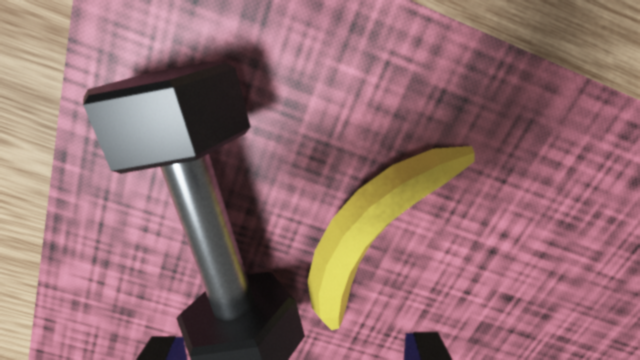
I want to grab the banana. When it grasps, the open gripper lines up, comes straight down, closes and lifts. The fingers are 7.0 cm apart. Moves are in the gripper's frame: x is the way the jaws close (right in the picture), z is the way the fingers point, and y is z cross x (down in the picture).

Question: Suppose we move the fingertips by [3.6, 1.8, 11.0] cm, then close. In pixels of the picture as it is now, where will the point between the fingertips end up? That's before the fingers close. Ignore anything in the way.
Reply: [366, 227]

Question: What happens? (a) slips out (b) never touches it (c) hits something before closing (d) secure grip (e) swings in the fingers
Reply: d
